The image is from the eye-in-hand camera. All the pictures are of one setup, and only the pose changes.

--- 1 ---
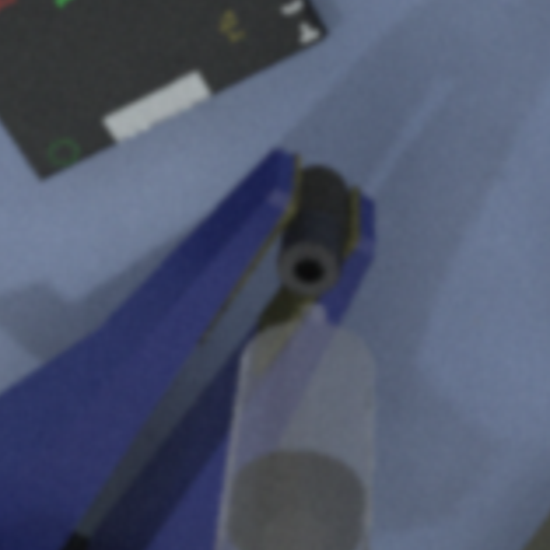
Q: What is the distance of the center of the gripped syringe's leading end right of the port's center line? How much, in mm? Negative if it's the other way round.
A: 1.5
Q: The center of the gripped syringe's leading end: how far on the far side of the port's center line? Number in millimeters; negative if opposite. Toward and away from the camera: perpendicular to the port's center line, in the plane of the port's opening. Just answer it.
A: -0.8
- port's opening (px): (308, 271)
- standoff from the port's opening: 11.6 mm

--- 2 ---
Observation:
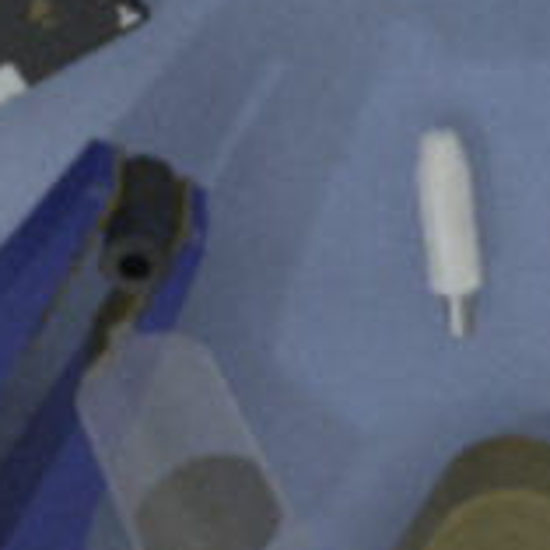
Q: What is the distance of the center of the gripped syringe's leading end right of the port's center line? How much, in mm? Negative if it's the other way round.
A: -0.7
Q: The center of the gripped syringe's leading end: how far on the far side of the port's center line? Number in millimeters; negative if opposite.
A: 5.8
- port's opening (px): (134, 267)
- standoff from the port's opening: 8.1 mm

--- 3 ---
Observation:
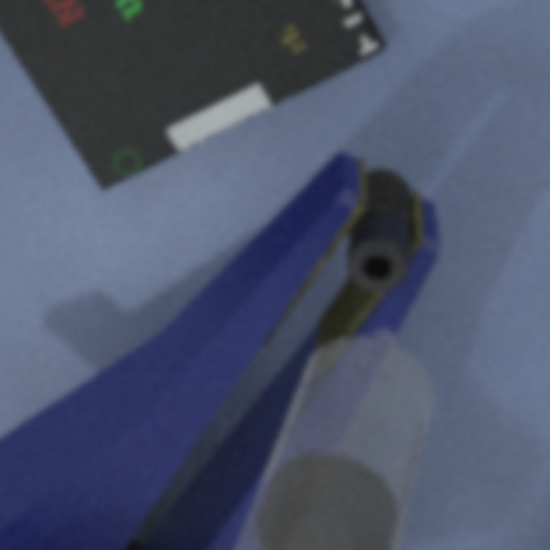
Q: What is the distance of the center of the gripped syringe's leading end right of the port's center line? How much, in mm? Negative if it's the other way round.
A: 1.6
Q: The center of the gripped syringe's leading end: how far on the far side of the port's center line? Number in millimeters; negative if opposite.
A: 1.3
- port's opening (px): (377, 267)
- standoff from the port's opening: 17.3 mm

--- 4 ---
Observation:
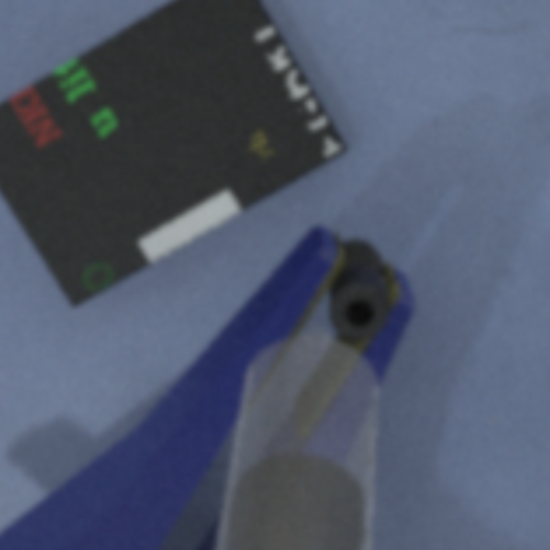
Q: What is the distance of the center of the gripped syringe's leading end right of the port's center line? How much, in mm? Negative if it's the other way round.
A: -6.9
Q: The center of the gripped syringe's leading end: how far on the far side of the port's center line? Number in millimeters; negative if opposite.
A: -5.6
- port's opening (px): (359, 313)
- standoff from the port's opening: 21.5 mm

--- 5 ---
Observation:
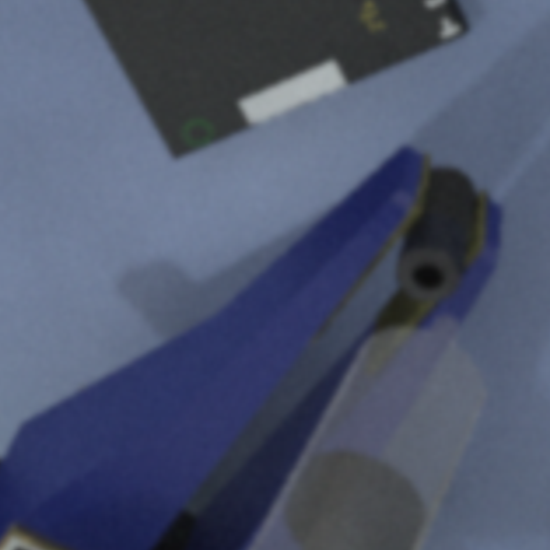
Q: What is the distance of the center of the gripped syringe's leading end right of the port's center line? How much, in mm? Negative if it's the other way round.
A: 4.4
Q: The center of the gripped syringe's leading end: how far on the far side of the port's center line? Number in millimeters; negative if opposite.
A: 2.5
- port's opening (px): (428, 276)
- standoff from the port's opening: 7.1 mm

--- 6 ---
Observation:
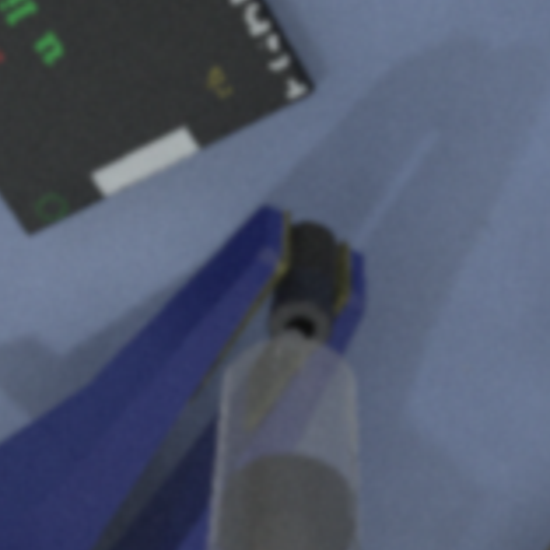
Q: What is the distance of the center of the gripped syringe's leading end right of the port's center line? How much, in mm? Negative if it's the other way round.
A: -1.3
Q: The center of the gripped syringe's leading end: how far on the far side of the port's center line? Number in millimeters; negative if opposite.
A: -3.5
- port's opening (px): (300, 328)
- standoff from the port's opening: 7.3 mm

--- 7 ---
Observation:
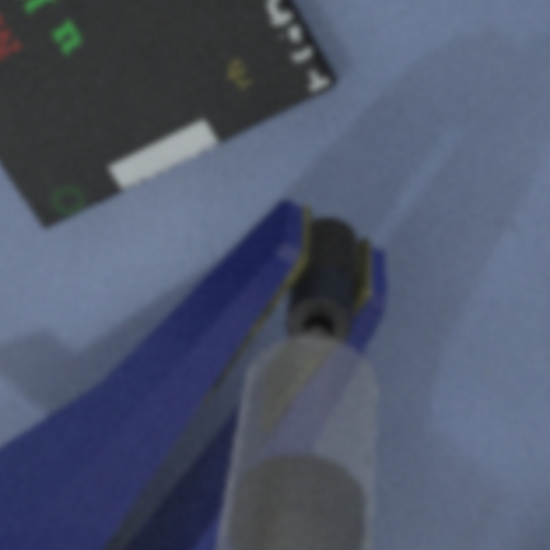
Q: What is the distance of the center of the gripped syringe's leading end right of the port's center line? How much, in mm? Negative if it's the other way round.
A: 0.0
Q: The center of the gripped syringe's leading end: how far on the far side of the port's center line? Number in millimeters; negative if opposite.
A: 0.0
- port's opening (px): (318, 327)
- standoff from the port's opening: 2.5 mm

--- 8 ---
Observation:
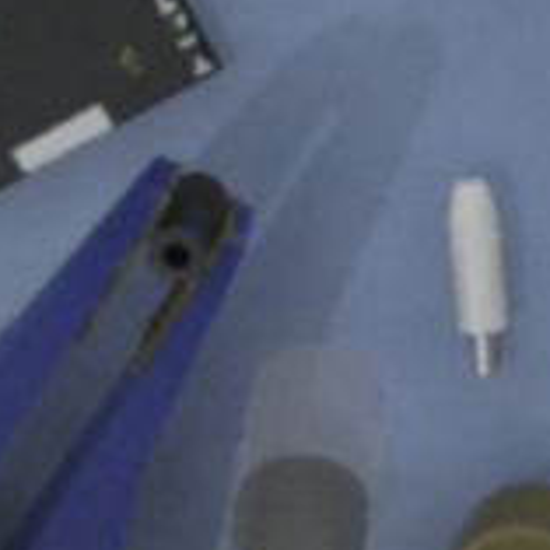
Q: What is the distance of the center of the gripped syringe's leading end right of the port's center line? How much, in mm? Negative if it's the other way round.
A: 26.2
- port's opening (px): (176, 256)
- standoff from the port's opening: 23.2 mm
